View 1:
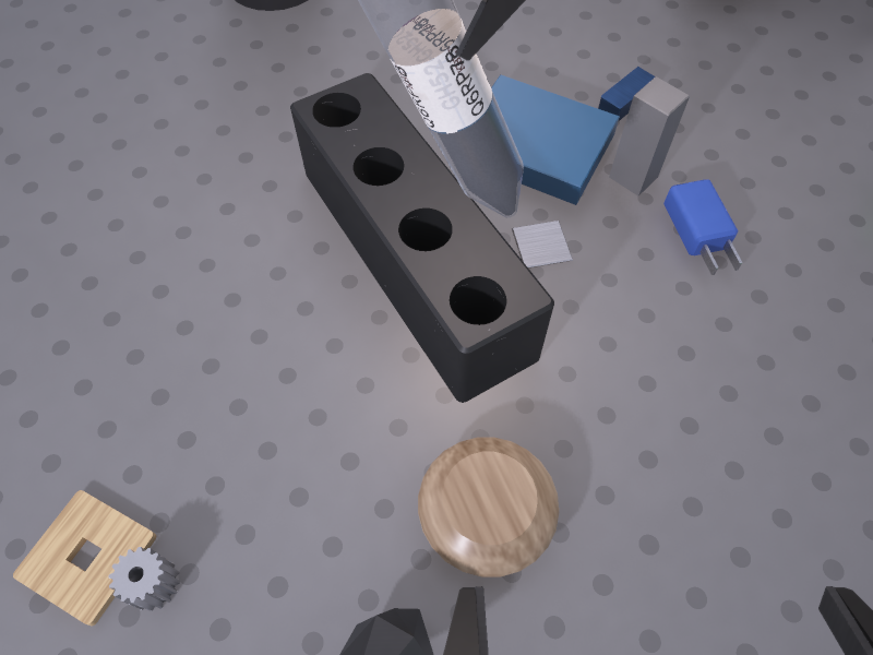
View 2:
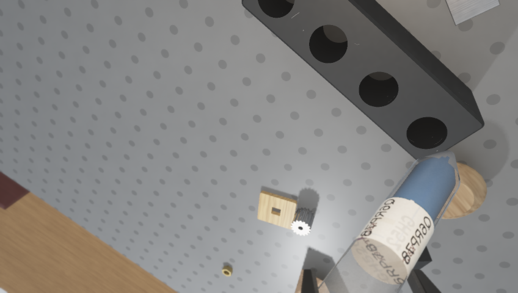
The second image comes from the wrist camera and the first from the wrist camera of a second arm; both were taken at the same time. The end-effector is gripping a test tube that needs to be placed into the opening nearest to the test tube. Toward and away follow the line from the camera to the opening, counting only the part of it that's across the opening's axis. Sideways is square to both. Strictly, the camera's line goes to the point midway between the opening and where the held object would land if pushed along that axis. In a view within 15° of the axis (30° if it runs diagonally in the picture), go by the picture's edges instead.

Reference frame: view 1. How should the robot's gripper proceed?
Tilt the test tube's rear end 23° right, pivoting on its tip. Move the test tube 8 mm left and 12 mm closer to the camera. Then guide it straight in.
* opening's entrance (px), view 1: x=478, y=300
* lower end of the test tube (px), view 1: x=509, y=211
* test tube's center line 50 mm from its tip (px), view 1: x=461, y=112
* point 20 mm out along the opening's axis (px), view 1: x=480, y=273
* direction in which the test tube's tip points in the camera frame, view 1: [0.38, 0.50, 0.78]
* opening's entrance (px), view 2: x=426, y=133
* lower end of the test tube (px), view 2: x=448, y=155
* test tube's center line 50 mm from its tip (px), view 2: x=408, y=214
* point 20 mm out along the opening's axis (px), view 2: x=428, y=149
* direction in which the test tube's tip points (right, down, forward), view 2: [0.66, -0.50, 0.56]
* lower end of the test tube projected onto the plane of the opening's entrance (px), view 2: x=441, y=116
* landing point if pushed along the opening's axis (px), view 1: x=500, y=278
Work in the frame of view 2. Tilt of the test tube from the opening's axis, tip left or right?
right
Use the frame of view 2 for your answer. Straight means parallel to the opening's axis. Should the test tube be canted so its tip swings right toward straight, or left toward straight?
Left
